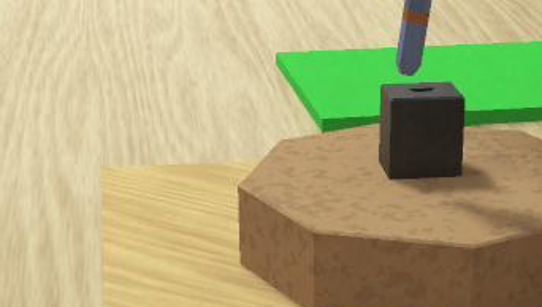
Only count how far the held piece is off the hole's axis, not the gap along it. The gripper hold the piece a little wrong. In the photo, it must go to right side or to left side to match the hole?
Right side
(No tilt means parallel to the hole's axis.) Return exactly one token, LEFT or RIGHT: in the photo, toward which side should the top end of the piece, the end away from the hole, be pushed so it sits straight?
LEFT
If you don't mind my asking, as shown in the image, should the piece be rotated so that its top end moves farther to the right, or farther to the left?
Its top end should move 7.5° farther to the left.
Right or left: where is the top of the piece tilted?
right
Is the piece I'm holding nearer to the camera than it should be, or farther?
It's nearer than it should be.
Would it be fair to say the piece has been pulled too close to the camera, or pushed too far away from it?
pulled
